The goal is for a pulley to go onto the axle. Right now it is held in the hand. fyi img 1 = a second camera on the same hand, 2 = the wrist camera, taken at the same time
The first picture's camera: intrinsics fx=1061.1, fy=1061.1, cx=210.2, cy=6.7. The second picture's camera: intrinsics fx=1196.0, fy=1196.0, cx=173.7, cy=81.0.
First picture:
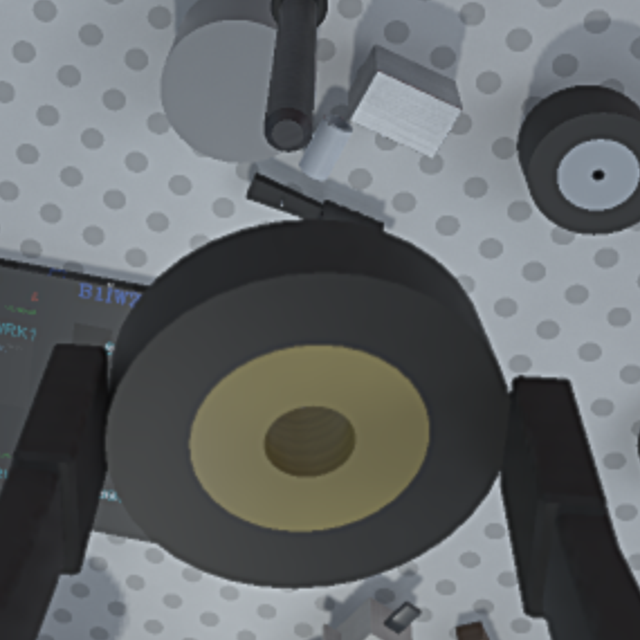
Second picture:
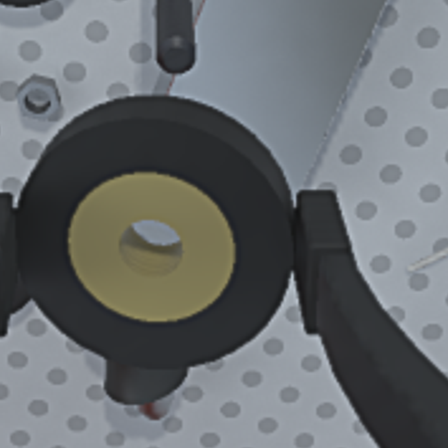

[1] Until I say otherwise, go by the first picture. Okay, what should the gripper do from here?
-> Tilt the pulley's tail end 9 deg left and 2 deg to the near side, pivoting on its leading end. Shift the pulley 3.4 mm left and 1.1 mm to the far side. Then slide it straight on.
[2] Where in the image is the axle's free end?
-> [287, 134]
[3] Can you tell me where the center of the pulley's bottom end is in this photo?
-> [298, 374]
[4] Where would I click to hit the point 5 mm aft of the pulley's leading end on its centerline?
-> [304, 408]
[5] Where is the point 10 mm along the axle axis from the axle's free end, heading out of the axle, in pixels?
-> [285, 164]
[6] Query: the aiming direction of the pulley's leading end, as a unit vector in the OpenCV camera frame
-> [-0.04, -0.38, 0.93]
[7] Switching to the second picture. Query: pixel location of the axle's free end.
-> [176, 58]
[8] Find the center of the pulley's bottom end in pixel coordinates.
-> [160, 217]
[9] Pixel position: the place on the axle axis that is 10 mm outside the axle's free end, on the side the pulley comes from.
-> [177, 79]
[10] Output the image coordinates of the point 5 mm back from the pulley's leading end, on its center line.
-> [155, 233]
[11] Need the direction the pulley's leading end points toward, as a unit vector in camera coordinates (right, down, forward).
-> [0.13, -0.36, 0.92]
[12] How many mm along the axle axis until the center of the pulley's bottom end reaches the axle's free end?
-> 58.5 mm
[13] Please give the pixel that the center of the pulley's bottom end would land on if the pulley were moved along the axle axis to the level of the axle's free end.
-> [158, 63]
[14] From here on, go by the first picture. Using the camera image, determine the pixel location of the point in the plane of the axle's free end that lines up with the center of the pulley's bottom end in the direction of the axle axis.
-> [309, 129]
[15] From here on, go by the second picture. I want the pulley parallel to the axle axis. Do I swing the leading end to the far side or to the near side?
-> near side
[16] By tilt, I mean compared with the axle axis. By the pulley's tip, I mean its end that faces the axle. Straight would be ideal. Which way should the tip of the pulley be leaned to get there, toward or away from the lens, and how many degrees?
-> Toward the lens, 3°
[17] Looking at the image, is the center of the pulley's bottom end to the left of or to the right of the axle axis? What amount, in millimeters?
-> left, 3.4 mm
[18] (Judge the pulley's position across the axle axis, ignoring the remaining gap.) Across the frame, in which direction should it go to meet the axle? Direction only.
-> right
